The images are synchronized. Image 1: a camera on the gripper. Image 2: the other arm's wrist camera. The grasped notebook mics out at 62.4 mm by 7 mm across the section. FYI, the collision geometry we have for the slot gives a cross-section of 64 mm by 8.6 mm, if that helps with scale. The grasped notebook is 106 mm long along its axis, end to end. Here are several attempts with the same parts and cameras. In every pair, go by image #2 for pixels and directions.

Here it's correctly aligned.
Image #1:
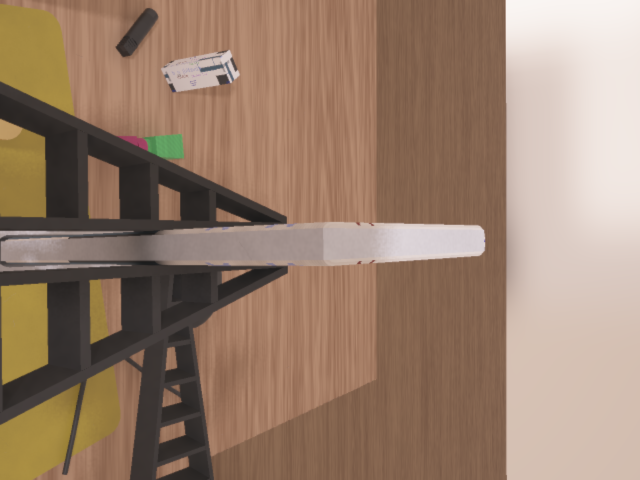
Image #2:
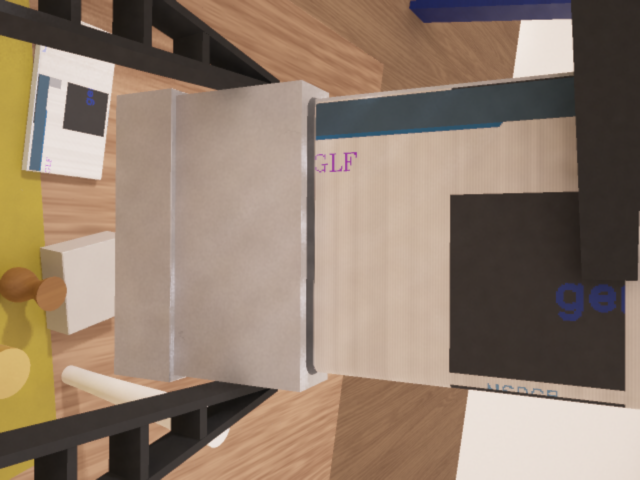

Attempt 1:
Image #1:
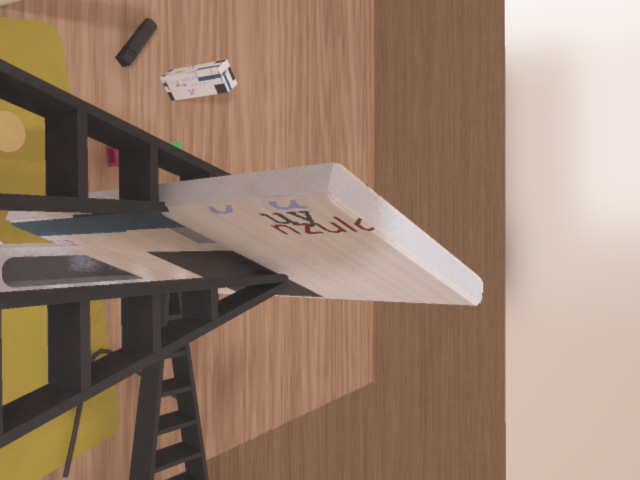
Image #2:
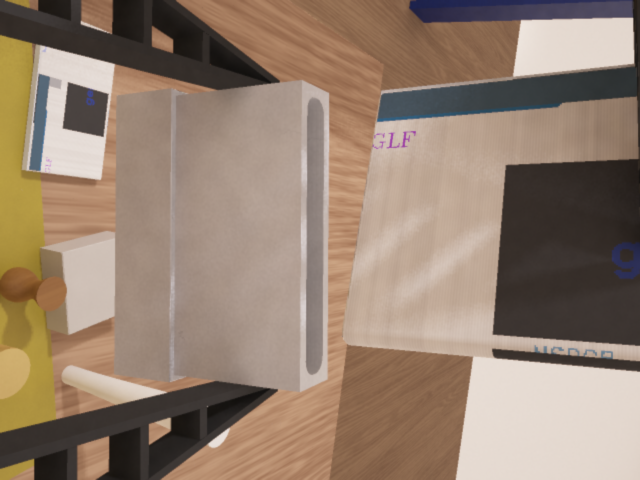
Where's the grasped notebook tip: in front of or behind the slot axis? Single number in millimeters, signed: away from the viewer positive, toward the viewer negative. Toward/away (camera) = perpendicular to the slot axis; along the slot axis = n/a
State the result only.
5

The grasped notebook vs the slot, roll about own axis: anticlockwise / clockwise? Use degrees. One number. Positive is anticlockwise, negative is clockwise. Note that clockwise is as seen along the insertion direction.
-21.6

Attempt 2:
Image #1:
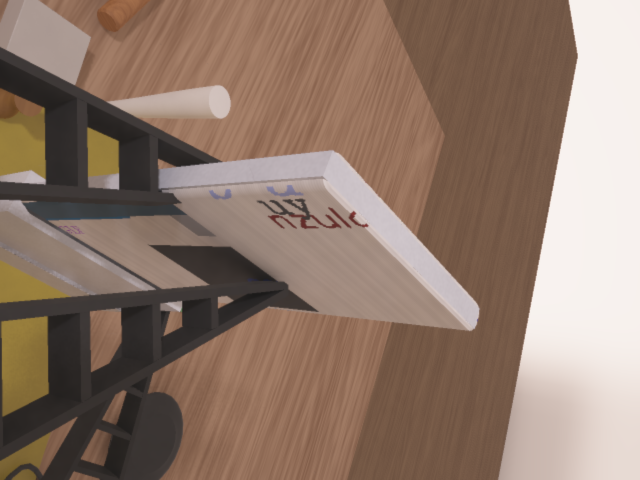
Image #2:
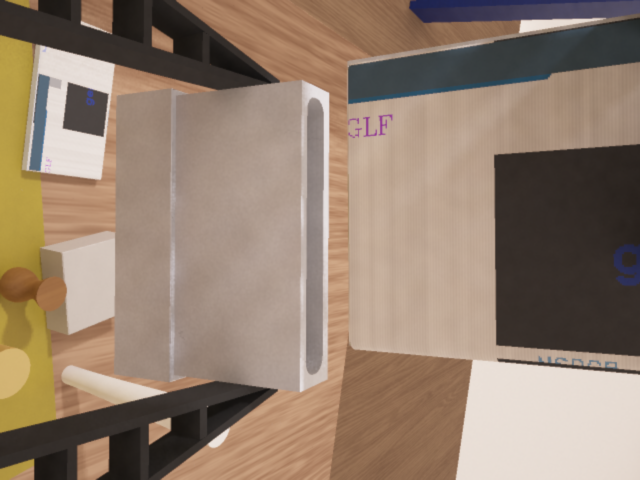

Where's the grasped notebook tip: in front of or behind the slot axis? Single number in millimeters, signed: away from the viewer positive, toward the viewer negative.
-3

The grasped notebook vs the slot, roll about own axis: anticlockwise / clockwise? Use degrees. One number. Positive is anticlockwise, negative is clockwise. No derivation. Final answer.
0.1
